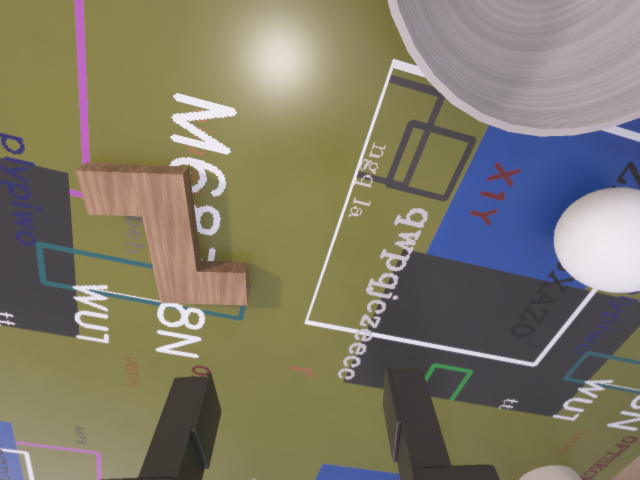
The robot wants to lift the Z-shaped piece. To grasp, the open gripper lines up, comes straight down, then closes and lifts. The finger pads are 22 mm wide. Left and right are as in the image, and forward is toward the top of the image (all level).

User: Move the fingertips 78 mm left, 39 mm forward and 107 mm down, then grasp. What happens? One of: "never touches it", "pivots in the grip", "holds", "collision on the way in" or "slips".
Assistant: collision on the way in

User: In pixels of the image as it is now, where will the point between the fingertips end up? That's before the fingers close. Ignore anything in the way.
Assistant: (160, 178)

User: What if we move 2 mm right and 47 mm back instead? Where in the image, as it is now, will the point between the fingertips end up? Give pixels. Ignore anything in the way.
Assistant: (308, 460)

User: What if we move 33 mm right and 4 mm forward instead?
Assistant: (390, 380)

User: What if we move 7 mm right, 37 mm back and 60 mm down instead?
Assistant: (318, 339)

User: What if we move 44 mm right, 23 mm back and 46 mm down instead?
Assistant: (392, 339)

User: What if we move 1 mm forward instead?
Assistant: (300, 387)

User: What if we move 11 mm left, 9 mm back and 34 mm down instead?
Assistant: (278, 338)
